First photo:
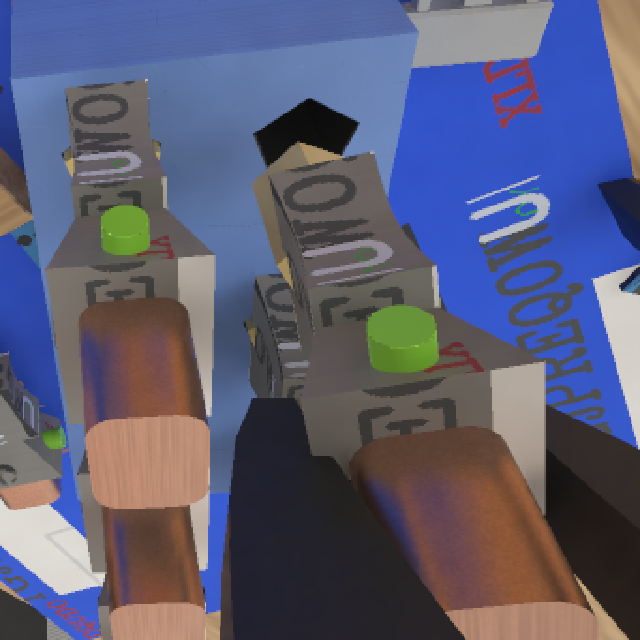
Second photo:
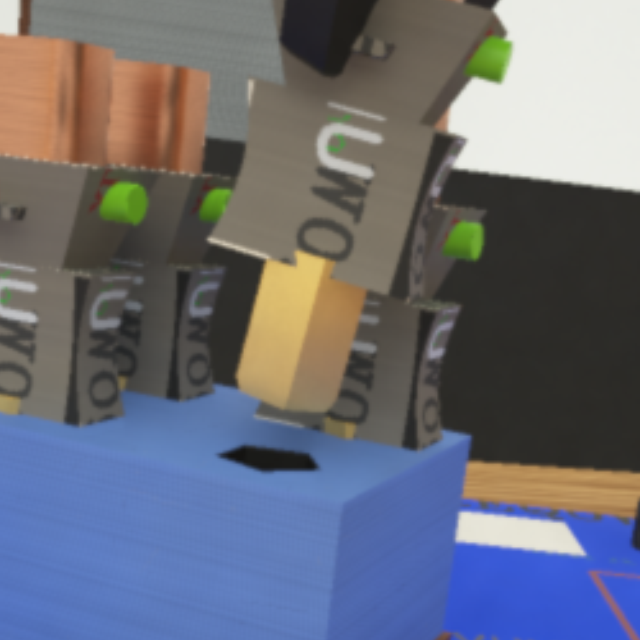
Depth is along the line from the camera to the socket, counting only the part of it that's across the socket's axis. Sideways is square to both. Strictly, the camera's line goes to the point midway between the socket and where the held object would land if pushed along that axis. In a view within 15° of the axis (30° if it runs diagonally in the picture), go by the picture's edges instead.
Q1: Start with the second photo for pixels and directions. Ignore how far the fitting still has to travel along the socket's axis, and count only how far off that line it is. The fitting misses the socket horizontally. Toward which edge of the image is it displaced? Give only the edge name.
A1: right
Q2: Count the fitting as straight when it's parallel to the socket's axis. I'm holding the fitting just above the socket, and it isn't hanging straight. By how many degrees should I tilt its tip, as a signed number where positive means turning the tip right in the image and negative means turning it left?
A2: 9°
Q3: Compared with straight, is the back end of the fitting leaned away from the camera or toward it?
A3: Toward the camera
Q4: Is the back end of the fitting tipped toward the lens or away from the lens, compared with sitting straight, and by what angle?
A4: Toward the lens, 2°
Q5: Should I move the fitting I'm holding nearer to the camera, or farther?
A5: I should move it nearer.
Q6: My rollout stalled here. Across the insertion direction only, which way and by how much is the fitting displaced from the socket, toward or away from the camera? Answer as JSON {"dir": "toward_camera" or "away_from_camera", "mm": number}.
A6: {"dir": "away_from_camera", "mm": 3}
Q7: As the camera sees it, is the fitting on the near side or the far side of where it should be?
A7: the far side
